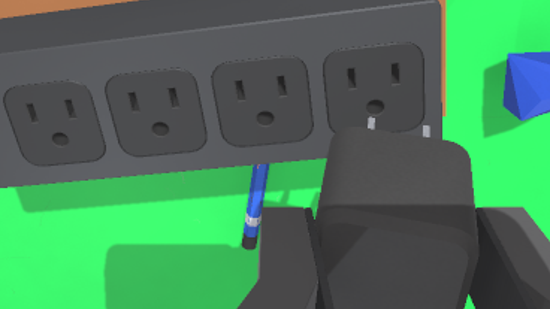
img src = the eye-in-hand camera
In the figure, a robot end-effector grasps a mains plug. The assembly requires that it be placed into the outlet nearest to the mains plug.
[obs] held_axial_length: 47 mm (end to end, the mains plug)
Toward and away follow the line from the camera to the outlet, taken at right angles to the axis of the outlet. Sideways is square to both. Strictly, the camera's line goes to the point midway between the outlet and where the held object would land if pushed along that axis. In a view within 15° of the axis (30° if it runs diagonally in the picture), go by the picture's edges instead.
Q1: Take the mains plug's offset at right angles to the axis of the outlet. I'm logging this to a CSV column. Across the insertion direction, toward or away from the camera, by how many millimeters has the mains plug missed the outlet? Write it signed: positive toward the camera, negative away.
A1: 7.0
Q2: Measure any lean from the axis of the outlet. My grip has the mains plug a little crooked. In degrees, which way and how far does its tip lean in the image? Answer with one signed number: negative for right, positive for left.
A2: -11°
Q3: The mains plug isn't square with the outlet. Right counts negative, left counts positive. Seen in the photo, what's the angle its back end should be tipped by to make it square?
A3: -11°
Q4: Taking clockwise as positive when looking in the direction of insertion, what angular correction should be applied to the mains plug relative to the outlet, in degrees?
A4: -10°
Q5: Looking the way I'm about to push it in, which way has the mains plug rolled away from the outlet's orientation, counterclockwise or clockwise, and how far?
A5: Clockwise, 10°.
